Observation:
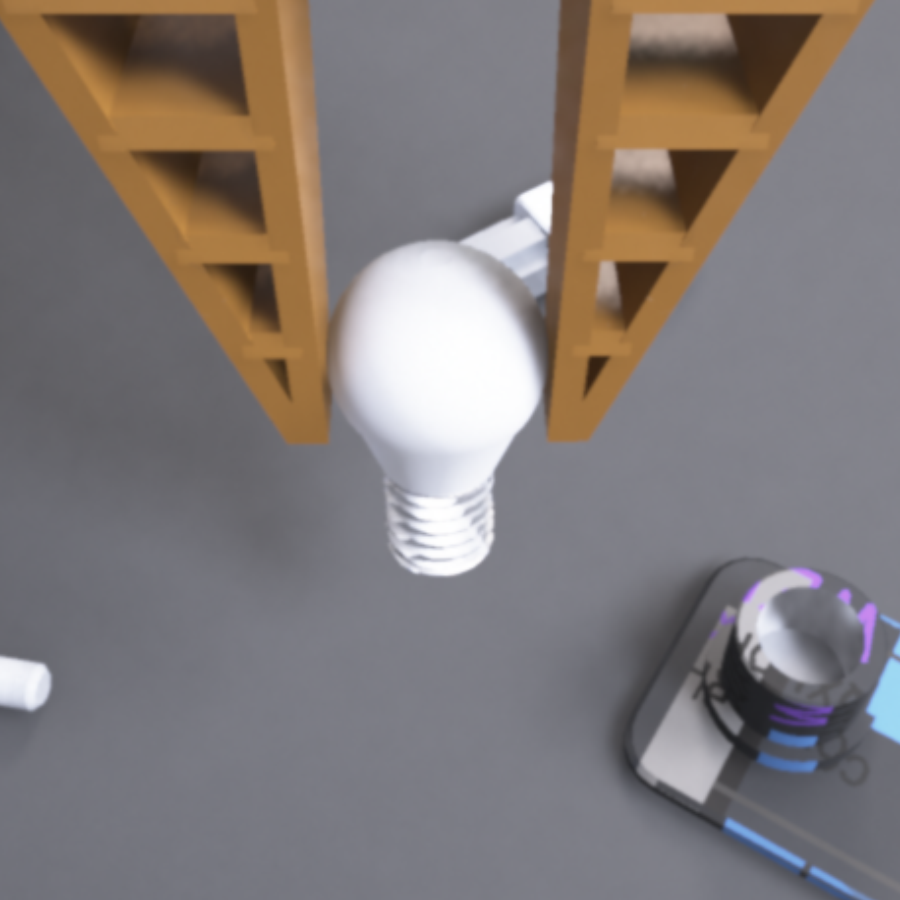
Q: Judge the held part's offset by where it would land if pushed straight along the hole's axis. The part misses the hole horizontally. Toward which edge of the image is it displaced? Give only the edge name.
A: left

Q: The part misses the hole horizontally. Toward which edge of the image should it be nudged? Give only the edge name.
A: right

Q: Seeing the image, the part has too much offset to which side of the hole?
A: The left

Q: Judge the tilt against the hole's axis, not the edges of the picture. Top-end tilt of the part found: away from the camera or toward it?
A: The top end is tilted 17° away from the camera.

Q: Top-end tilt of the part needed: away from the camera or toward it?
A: The top end needs tilting 17° toward the camera.

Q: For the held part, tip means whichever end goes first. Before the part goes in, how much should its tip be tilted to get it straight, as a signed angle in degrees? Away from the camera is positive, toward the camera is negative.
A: +17°

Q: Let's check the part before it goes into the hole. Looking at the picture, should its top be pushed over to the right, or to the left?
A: Right
